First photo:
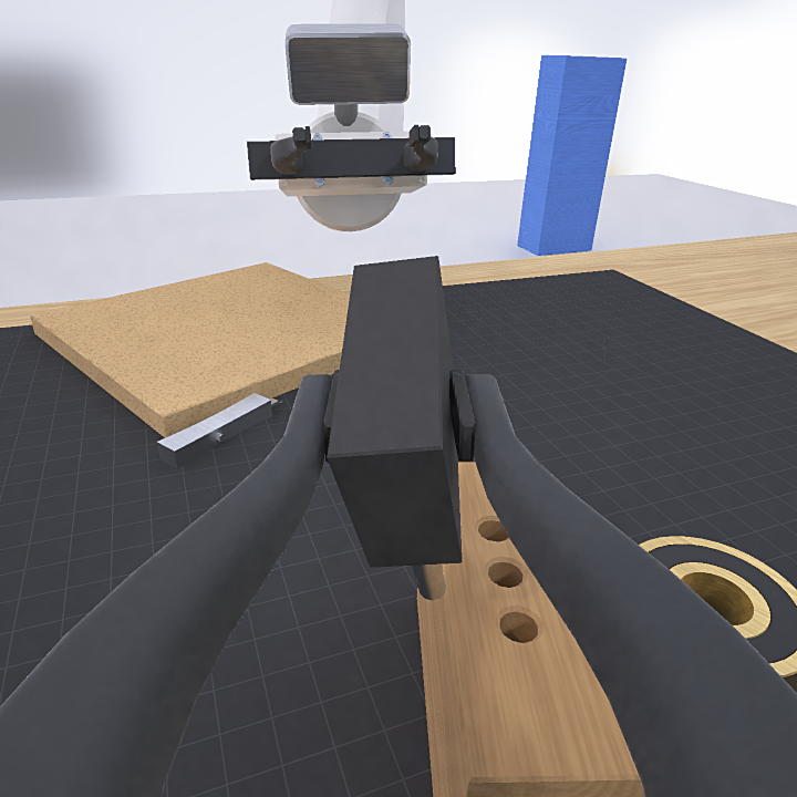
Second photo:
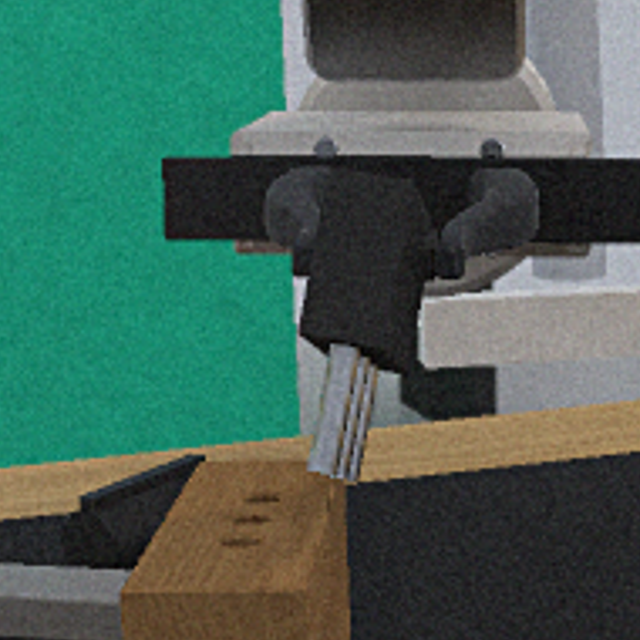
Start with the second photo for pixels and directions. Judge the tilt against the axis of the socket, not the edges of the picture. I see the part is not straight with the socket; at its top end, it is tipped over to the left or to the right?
It is tipped to the right.

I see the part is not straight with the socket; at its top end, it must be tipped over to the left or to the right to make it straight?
It must be tipped to the left.

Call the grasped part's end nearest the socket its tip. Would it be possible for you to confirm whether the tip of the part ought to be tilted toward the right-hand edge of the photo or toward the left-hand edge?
It ought to be tilted toward the right-hand edge.

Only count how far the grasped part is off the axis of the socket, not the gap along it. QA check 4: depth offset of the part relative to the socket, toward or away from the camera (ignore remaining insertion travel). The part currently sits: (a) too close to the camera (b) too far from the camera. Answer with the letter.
a

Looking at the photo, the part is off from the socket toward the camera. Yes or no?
Yes

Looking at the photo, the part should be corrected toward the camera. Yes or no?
No

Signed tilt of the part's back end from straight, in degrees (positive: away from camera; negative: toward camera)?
+16°

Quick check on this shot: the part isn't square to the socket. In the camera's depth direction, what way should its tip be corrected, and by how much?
Away from the camera, 16°

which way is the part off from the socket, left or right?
right

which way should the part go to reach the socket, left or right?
left
